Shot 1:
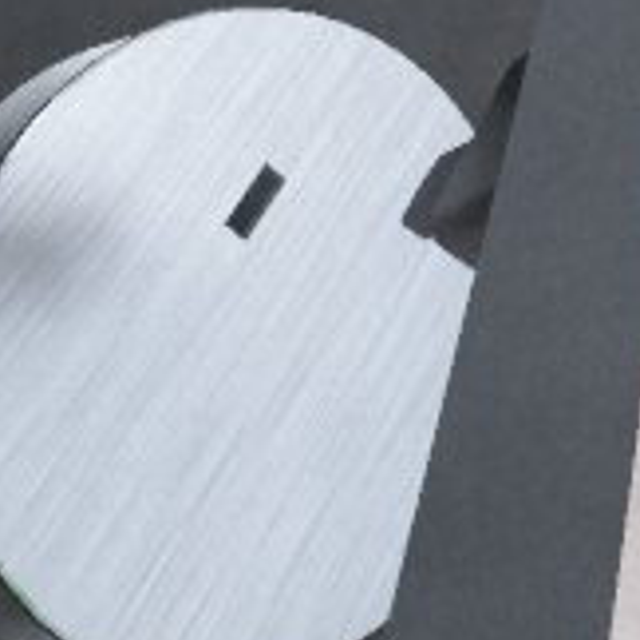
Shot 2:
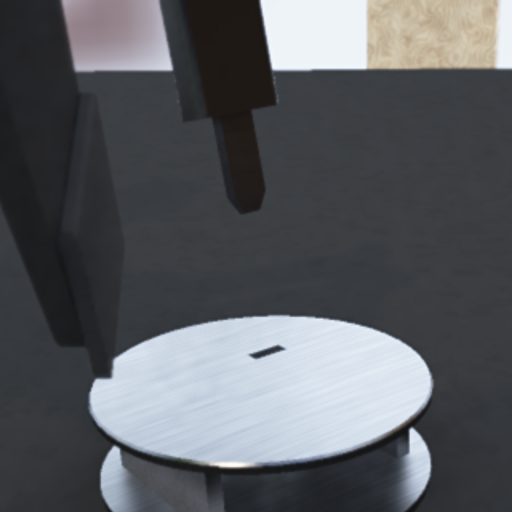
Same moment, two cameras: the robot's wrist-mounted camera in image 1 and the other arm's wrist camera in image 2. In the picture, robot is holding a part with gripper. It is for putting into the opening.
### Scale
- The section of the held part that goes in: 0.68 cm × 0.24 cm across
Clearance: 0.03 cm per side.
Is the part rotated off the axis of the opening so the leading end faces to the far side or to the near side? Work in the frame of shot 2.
near side
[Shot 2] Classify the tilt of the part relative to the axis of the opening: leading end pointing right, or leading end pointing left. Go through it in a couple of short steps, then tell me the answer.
Leading end at [250, 212]
30 mm back along its center line: [216, 34]
If it were straight, that would be at [239, 31]
The difference has a component of 22.9 px left
At about 6.04 px/mm, that's 22.9 / 6.04 = 3.8 mm
Its rear end leans asin(3.8 / 30) = 7° that way, so its leading end points right
Answer: right
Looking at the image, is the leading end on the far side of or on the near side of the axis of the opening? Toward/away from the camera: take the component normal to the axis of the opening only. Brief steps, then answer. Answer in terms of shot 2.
Shot 2: leading end at [250, 212], opening at [267, 352]
Shot 1: leading end at [416, 205], opening at [255, 201]
Let g be the gap along the axis, d the offset away from shot 2's camera, and s the offset to the right in shot 2
s ≈ -1.7 mm
In shot 2 it looks 24.8 mm out along the axis: 0.92 g + 0.4 d = 24.8
In shot 1 it looks 2.9 mm across the axis (down is positive): -0.98 d - 0.17 s = 2.9
Solving: g = 28.1 mm, d = -2.7 mm
Answer: near side
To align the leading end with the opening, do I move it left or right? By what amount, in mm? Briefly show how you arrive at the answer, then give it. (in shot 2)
Leading end at [250, 212], opening at [267, 352]
Gap along the axis ≈ 28.2 mm
Pushed straight in, it lands at [258, 358]
Its miss has a component of 8.8 px left
Scale that way ≈ 5.25 px/mm
Offset = 8.8 / 5.25 = 1.7 mm
Answer: 1.7 mm right
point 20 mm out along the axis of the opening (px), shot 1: [370, 179]
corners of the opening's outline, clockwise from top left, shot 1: [266, 161], [286, 180], [245, 242], [223, 223]
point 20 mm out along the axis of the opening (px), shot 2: [261, 251]
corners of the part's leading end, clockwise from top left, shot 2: [239, 214], [255, 210], [260, 209], [244, 214]
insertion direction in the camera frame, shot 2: [0.05, 0.90, 0.43]
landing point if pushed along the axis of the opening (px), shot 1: [248, 233]
